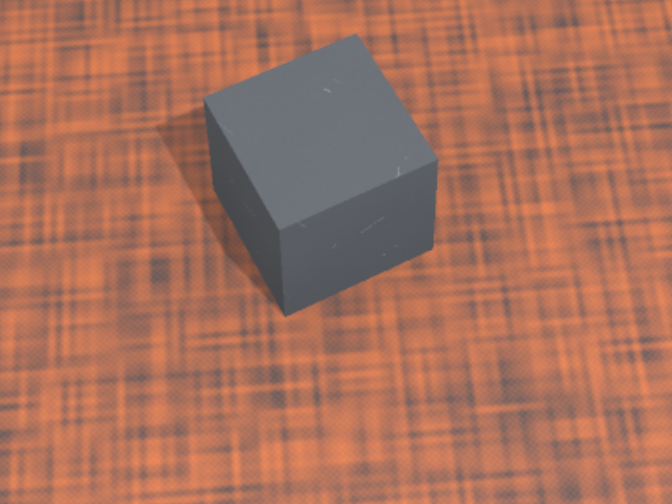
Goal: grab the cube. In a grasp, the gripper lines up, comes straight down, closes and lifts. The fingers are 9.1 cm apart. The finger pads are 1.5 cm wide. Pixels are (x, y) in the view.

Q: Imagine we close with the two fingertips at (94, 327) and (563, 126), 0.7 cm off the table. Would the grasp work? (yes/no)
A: yes
